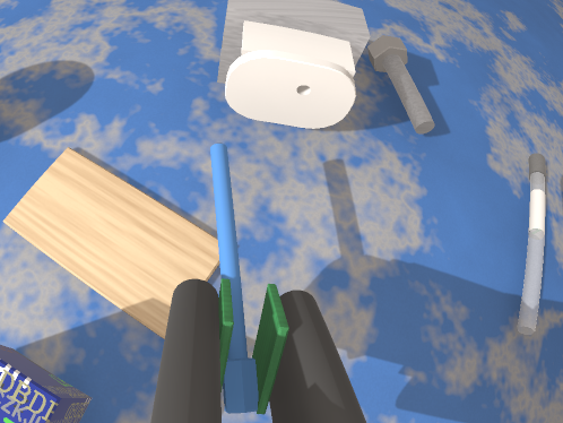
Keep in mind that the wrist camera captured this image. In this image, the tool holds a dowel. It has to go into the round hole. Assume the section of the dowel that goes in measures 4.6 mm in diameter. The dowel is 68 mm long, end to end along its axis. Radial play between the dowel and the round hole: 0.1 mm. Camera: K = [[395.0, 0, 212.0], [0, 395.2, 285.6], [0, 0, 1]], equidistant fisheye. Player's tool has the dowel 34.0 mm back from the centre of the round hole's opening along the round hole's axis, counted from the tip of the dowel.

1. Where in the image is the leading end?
[218, 146]
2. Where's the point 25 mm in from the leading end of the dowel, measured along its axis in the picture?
[226, 231]
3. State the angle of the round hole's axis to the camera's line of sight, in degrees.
45°
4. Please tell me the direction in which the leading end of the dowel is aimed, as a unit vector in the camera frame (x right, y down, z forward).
[-0.07, -0.96, 0.26]
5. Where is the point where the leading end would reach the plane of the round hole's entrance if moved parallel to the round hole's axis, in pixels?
[226, 64]
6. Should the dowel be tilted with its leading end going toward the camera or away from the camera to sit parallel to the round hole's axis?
Away
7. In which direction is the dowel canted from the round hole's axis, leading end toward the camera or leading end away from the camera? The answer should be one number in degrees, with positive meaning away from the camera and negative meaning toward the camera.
-2
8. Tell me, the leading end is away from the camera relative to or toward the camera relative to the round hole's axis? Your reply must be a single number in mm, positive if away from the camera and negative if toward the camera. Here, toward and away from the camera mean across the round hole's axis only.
-10.8
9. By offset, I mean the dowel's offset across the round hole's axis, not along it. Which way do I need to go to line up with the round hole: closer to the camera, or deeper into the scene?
Deeper into the scene.
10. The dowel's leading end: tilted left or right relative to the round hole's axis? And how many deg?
Left, 9°
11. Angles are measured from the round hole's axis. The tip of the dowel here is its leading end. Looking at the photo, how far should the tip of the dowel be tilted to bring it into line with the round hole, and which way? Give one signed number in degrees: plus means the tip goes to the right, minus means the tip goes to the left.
9°
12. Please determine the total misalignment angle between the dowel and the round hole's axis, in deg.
9°
